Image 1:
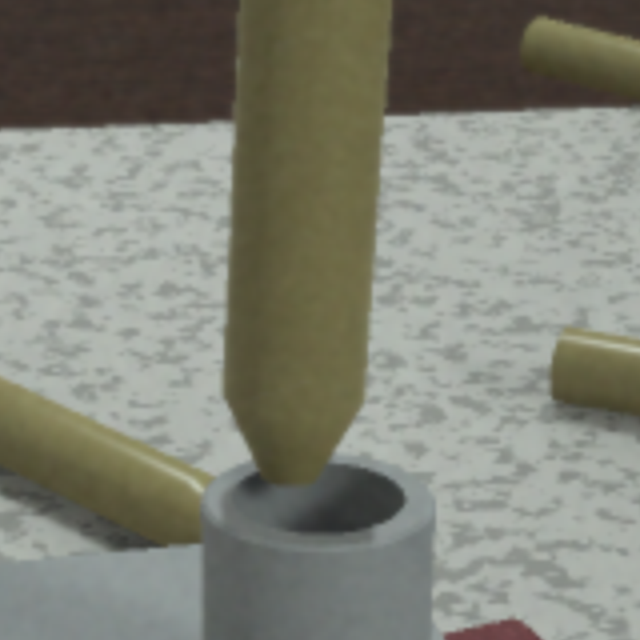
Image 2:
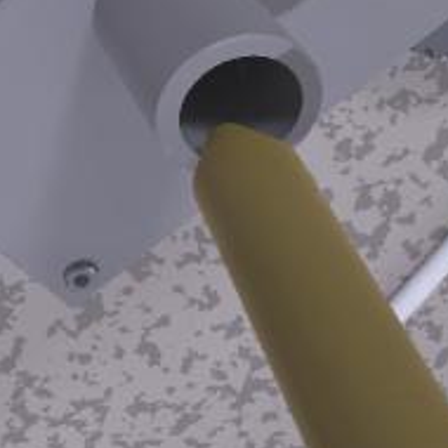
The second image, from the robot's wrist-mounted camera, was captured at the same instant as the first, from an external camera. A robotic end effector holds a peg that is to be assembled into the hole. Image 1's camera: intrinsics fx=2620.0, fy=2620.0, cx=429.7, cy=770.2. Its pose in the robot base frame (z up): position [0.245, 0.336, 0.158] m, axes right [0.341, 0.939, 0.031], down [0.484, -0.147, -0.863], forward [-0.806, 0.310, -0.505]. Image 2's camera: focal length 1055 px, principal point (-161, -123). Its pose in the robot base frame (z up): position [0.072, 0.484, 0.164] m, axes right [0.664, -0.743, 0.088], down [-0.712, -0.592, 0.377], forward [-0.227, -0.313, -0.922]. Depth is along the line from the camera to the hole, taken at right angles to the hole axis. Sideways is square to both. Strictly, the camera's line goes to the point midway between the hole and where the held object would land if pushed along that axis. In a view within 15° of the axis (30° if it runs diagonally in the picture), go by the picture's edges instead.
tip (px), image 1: (289, 477)
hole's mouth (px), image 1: (318, 497)
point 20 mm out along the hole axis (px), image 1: (321, 265)
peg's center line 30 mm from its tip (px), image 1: (309, 116)
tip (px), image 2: (226, 140)
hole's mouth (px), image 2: (240, 110)
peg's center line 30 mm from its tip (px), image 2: (336, 348)
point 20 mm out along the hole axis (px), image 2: (332, 231)
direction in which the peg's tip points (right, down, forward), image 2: [0.02, -0.38, 0.92]
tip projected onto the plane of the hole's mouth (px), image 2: (225, 137)
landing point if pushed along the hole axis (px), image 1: (289, 481)

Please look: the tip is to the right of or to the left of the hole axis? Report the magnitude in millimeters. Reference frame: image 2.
left, 3.2 mm

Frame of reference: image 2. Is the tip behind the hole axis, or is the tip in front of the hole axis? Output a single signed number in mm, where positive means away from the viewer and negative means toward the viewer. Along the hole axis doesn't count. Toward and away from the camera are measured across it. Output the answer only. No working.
2.1

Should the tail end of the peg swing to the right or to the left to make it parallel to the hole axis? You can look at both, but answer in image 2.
right

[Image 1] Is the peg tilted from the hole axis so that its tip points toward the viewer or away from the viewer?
toward

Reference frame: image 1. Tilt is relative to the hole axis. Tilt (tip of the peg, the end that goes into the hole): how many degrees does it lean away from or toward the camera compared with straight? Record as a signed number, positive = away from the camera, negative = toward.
-5°
